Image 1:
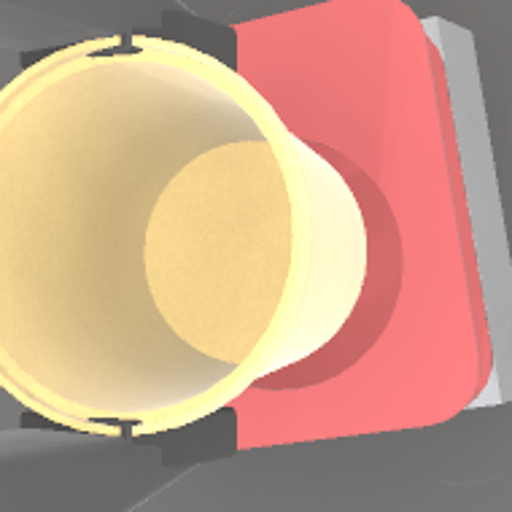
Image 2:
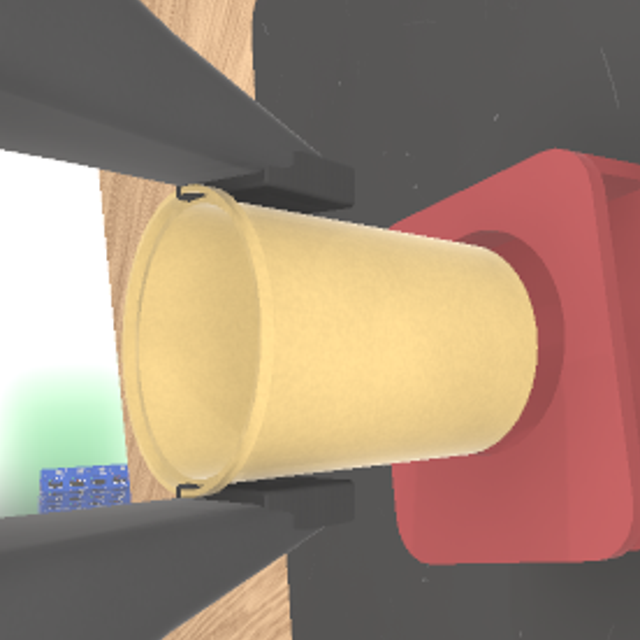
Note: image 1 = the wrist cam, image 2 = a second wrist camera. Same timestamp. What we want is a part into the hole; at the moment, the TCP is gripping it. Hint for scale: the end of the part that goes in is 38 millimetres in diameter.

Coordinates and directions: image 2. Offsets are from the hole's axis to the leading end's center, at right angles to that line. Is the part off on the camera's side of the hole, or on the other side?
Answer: the camera's side

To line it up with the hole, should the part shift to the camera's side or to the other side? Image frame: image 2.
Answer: the other side

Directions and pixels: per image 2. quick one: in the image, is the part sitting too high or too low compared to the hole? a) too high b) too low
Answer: b

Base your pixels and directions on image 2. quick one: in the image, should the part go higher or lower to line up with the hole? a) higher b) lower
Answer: a
